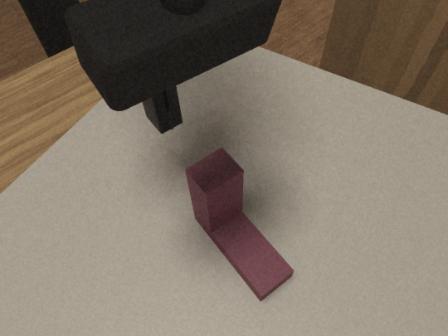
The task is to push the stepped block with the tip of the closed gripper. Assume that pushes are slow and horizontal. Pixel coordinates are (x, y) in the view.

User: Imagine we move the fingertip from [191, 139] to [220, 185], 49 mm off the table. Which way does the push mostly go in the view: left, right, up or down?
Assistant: down

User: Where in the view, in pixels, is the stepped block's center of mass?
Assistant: [228, 216]

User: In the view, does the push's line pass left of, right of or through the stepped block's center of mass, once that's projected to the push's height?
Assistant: Through it

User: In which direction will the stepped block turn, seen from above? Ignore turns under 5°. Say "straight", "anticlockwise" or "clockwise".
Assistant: straight
